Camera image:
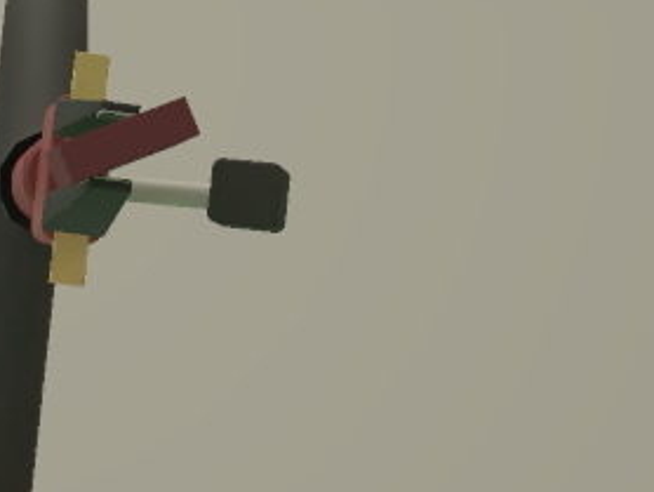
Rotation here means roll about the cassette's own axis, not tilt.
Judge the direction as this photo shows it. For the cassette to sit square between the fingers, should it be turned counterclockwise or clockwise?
Clockwise

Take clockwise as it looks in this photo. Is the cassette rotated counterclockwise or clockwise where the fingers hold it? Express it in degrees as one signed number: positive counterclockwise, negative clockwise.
28

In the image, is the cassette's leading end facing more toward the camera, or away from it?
Toward

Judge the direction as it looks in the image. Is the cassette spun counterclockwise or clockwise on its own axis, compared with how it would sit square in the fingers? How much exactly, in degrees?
Counterclockwise, 28°
